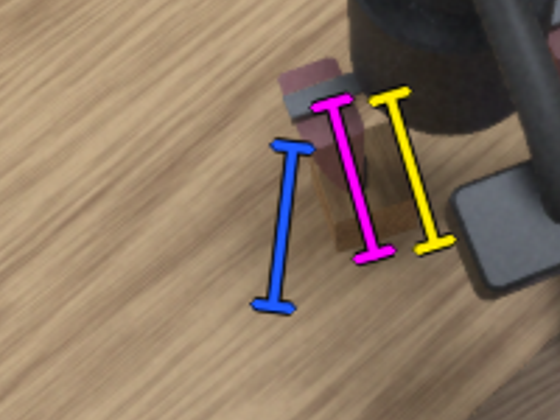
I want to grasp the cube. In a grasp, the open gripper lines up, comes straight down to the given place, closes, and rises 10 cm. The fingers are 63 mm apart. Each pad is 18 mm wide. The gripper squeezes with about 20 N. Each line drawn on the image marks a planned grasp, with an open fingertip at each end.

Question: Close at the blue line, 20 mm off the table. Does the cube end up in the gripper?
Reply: No
